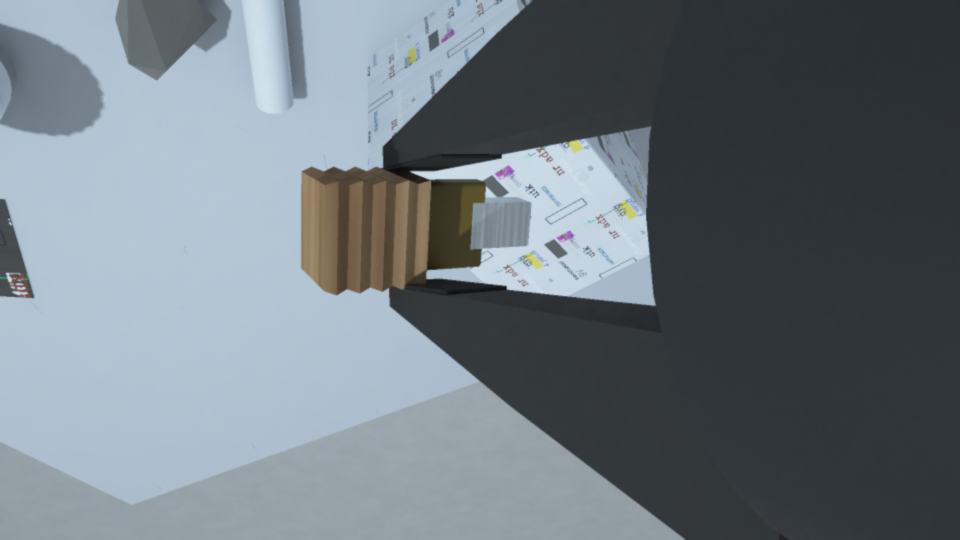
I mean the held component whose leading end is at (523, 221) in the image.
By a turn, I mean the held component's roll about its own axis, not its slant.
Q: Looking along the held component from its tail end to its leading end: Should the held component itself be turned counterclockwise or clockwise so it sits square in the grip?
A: counterclockwise
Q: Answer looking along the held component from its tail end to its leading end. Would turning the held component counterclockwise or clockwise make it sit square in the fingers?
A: counterclockwise
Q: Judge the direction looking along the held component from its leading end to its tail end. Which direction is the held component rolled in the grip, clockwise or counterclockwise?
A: counterclockwise
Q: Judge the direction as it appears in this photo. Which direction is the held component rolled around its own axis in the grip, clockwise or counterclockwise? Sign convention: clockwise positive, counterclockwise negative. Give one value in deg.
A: 13
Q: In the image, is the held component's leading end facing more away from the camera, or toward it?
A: away
